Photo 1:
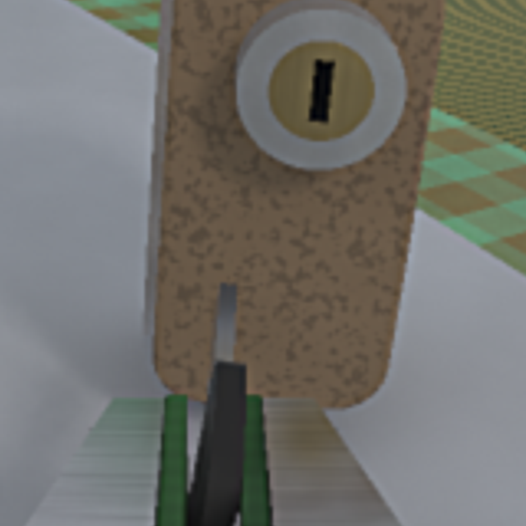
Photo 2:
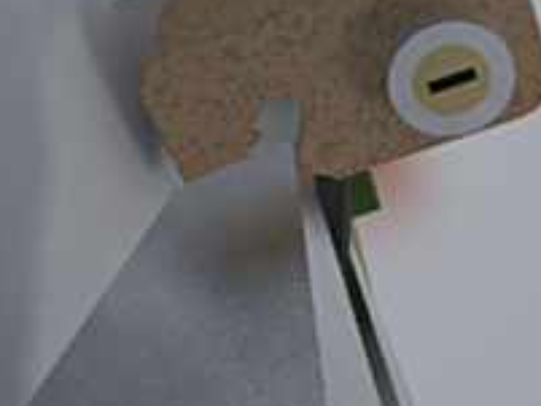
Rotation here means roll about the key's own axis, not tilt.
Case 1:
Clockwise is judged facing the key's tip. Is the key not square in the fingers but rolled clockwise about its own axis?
no
